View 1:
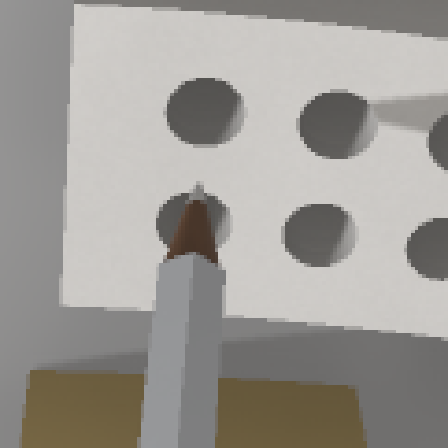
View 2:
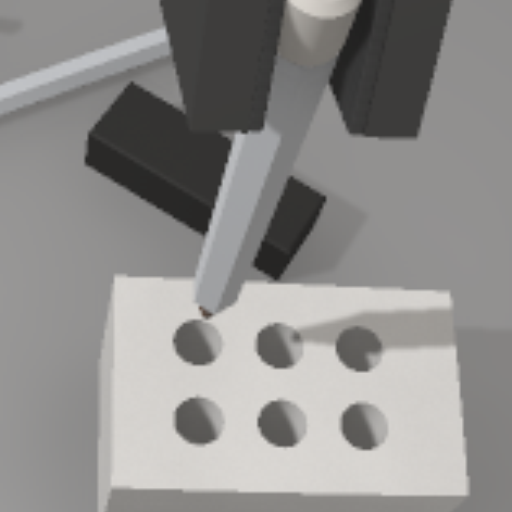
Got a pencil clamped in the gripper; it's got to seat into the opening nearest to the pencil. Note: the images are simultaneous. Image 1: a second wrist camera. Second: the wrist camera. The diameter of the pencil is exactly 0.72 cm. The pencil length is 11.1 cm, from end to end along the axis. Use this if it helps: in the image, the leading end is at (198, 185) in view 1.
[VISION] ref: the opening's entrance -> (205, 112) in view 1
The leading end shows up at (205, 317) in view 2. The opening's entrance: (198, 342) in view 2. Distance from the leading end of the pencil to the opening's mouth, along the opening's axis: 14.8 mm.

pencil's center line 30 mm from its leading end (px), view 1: (181, 381)
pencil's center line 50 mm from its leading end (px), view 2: (240, 217)
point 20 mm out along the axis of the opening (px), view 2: (215, 292)
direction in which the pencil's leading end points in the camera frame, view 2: [0.01, 0.25, 0.97]
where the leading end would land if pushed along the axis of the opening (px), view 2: (193, 353)
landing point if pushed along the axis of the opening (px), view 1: (195, 129)

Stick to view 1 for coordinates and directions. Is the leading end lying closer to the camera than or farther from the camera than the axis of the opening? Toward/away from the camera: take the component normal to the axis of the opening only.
farther

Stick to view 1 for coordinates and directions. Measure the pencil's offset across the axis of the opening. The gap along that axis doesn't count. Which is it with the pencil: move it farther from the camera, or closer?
Move it closer to the camera, 2 mm.

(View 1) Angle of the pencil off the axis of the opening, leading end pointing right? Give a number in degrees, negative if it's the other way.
4

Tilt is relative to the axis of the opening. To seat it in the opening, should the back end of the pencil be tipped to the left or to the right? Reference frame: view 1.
right

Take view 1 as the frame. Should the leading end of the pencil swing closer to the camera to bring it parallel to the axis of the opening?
no

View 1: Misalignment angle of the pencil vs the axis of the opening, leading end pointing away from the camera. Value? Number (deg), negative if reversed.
-10
